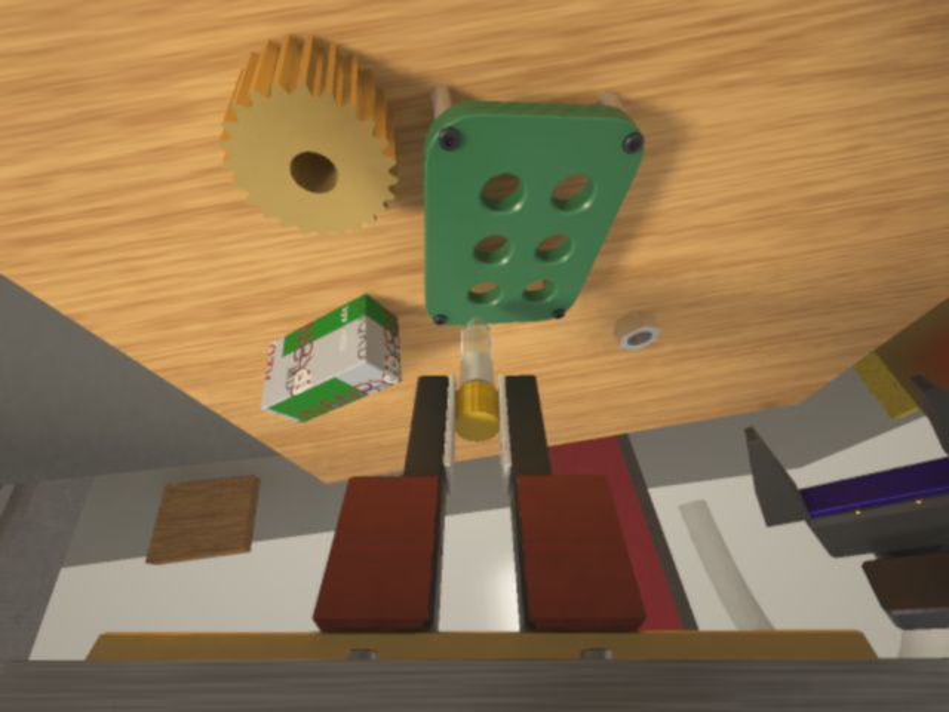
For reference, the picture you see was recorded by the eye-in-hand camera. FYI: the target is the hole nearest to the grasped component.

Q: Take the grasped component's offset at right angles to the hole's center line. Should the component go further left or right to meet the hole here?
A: right
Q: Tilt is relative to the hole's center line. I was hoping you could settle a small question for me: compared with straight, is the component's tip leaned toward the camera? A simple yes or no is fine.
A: No
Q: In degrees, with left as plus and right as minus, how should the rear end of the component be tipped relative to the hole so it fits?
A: -5.4°
